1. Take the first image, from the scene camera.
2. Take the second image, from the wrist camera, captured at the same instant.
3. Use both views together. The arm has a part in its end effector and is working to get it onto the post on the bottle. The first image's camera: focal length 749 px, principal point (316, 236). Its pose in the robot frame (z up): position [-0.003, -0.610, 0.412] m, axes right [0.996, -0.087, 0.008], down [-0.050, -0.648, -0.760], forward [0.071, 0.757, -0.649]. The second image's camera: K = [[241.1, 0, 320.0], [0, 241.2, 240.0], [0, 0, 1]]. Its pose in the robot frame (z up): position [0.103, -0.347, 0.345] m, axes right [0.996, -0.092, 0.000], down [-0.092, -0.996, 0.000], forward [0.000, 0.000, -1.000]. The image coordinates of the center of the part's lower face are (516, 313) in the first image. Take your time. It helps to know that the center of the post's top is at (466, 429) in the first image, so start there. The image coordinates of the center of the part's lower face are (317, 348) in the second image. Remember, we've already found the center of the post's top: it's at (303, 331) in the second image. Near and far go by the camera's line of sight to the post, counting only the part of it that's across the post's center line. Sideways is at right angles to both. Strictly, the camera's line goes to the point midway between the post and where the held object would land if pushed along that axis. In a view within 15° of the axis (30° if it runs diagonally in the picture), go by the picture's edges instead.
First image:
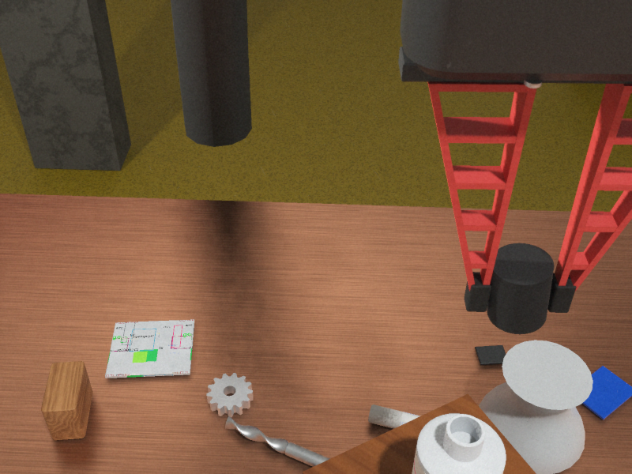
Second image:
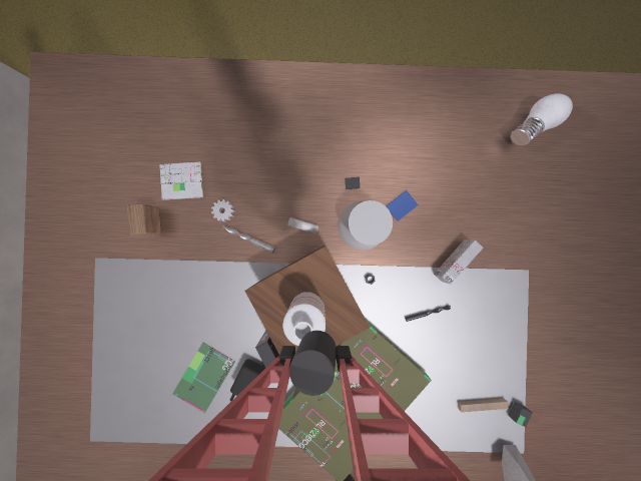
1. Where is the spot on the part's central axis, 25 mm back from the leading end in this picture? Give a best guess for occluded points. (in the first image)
(521, 266)
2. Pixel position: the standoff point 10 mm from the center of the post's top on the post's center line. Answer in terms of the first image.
(469, 415)
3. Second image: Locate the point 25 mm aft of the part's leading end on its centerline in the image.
(312, 371)
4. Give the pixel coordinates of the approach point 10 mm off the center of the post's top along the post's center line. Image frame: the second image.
(302, 336)
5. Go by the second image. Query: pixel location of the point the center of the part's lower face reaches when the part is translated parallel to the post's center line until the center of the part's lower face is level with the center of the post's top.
(318, 317)
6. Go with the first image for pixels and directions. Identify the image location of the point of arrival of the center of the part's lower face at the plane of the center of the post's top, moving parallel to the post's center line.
(491, 406)
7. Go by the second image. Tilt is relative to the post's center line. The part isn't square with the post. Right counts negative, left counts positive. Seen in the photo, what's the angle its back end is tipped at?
6°
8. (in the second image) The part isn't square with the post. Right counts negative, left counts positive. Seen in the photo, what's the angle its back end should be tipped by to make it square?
-6°
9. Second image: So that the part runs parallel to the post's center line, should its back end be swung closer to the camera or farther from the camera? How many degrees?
Closer, 1°
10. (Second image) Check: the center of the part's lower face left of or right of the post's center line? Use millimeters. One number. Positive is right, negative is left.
11.9
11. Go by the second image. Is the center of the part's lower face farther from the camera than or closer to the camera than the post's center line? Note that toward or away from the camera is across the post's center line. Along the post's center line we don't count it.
Closer
